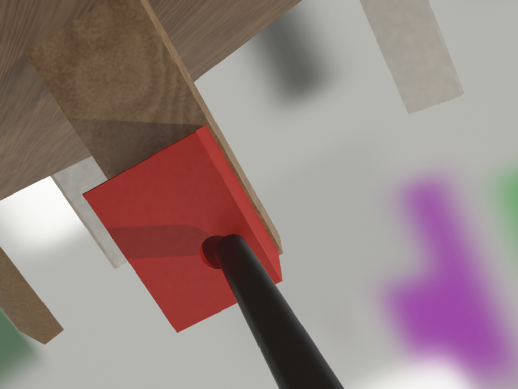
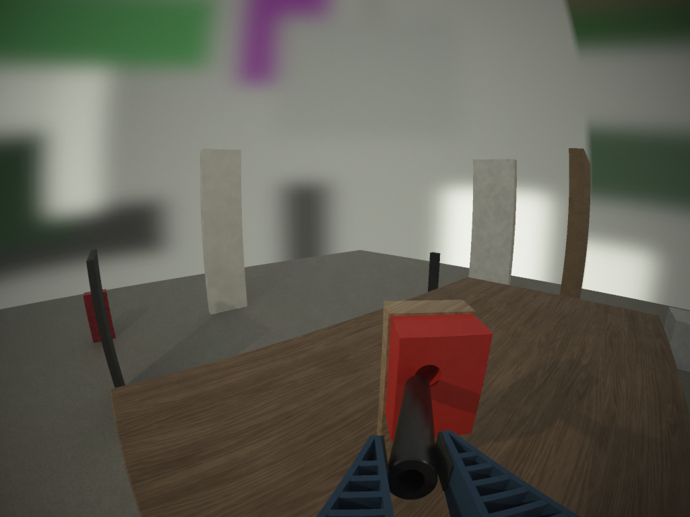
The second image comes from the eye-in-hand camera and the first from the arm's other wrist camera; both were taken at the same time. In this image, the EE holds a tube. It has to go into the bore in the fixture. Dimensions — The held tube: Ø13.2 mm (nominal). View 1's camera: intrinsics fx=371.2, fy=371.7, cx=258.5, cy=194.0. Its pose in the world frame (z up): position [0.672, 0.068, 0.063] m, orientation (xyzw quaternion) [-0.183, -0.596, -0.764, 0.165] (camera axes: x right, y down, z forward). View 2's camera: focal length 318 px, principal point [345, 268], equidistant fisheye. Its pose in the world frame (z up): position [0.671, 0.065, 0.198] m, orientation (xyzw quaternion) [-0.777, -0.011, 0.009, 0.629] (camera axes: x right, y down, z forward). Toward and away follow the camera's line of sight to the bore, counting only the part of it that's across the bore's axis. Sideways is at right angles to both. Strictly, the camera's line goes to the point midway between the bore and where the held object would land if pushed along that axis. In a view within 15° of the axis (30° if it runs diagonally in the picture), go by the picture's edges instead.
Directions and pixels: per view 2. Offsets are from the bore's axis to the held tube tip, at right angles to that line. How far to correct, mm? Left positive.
-7.2 mm
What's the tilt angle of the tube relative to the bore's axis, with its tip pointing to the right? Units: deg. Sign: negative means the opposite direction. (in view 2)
5.1
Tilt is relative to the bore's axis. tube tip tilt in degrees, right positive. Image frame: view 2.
5.1
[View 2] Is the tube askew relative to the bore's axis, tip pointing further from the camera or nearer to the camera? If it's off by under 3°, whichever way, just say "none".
further
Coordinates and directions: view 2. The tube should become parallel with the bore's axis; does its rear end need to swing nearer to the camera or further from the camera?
further
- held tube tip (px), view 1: [230, 249]
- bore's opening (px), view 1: [218, 252]
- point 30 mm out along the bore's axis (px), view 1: [209, 288]
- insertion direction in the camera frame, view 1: [-0.01, -0.25, 0.97]
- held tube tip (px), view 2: [417, 387]
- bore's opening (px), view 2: [427, 376]
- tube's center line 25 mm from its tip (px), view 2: [416, 402]
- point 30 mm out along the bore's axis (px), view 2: [442, 409]
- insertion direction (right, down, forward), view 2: [0.00, -0.21, 0.98]
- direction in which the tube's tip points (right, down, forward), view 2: [0.23, 0.10, 0.97]
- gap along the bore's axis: 7.9 mm
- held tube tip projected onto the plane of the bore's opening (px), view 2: [414, 379]
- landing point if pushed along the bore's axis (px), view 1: [232, 241]
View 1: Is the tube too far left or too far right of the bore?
right
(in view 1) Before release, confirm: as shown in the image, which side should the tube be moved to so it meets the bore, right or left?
Left
